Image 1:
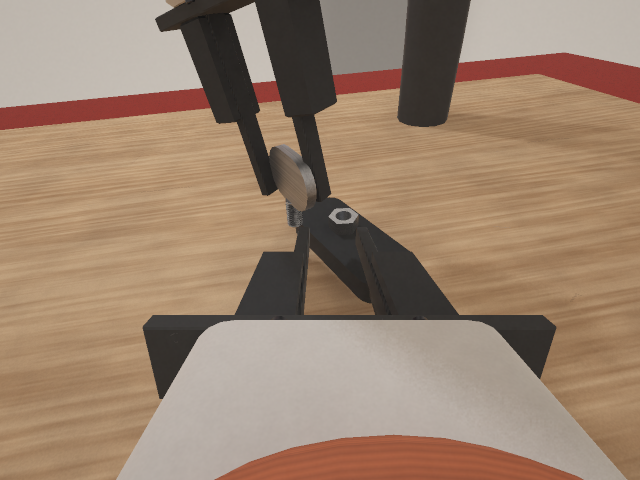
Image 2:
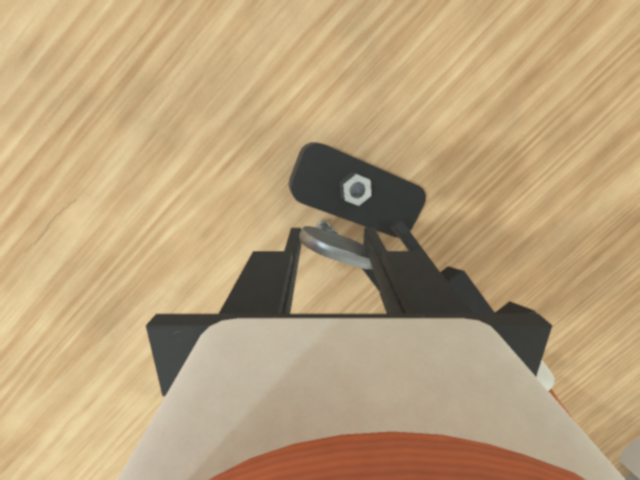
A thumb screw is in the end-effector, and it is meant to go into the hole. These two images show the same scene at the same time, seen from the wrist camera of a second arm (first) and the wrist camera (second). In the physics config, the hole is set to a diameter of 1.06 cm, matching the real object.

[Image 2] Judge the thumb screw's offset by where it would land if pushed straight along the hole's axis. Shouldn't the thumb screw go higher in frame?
Yes

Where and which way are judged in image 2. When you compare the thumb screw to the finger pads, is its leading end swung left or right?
Left

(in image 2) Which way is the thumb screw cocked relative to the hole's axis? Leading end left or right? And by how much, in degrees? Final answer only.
Left, 3 deg

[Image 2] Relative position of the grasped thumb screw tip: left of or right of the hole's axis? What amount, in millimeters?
Left, 22 mm

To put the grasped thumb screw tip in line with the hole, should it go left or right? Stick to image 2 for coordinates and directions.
Right
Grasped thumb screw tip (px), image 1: [295, 223]
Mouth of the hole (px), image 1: [343, 215]
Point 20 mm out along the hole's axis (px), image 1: [343, 189]
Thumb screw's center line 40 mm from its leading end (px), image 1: [290, 166]
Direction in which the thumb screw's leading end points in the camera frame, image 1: [0.01, 0.75, 0.66]
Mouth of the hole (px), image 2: [357, 190]
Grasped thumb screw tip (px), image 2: [322, 228]
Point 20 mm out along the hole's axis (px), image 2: [368, 197]
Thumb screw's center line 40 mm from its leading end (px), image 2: [343, 251]
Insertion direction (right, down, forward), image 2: [-0.20, -0.34, 0.92]
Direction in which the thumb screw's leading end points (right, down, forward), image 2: [-0.26, -0.34, 0.90]
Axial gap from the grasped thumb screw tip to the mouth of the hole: 0 mm
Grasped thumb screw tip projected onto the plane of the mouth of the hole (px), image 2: [322, 227]
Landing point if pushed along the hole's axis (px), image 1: [295, 223]

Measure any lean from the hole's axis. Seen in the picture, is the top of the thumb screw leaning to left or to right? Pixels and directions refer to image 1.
right

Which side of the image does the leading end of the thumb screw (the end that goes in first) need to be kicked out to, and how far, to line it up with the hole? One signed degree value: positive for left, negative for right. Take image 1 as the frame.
-2°
